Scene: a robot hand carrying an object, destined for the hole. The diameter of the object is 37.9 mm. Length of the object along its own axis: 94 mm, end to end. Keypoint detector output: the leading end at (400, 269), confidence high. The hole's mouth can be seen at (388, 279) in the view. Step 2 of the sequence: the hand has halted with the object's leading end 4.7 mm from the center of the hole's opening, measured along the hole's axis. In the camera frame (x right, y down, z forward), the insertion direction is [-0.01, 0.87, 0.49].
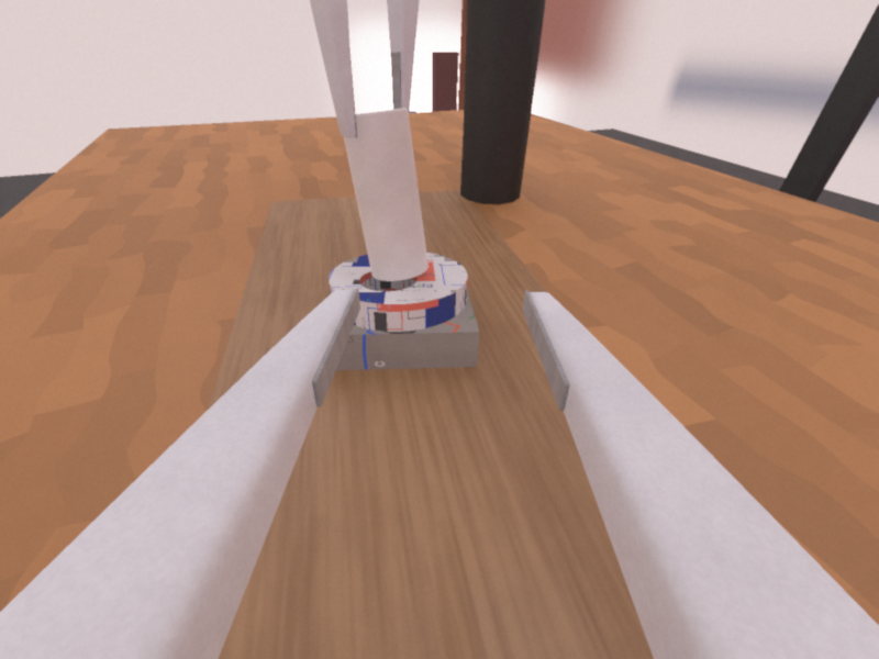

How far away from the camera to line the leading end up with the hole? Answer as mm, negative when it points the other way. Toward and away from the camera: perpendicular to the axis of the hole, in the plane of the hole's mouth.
-4.7

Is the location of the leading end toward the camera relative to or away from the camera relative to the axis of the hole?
Away

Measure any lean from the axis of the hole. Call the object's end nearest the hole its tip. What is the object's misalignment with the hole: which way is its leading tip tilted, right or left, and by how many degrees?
Right, 7 degrees
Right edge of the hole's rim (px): (417, 278)
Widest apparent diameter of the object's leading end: 57 px
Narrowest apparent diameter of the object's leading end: 20 px
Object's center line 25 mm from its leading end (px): (394, 233)
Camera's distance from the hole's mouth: 26.7 cm
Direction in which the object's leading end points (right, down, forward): [0.11, 0.87, 0.48]
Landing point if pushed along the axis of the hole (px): (400, 276)
